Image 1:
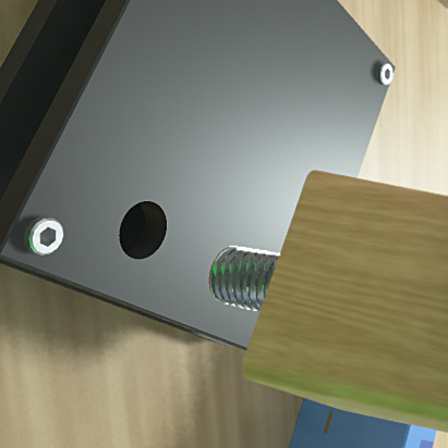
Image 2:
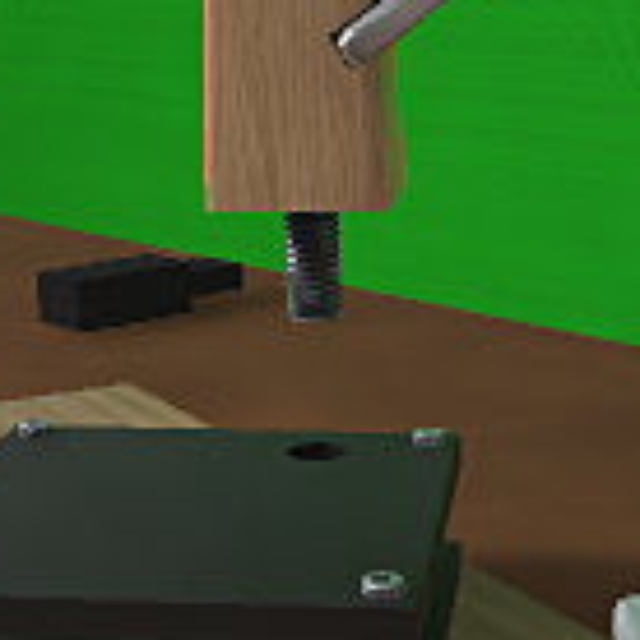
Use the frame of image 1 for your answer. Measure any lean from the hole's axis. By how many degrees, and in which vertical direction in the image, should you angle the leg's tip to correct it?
1.5° up

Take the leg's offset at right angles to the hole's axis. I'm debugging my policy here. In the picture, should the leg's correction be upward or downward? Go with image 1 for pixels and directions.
Upward

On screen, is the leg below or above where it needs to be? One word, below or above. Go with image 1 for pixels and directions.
below

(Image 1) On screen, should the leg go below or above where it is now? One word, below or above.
above
